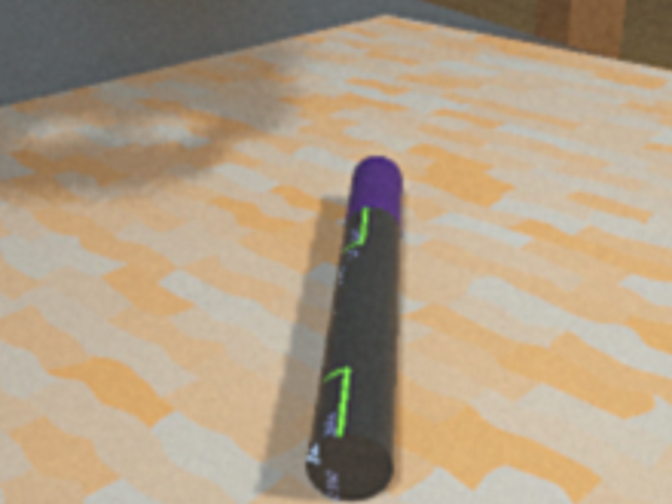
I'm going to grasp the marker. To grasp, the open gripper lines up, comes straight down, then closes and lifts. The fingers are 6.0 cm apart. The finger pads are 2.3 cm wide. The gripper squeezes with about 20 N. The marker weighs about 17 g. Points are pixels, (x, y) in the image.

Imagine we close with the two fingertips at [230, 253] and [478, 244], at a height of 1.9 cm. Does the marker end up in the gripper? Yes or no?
No
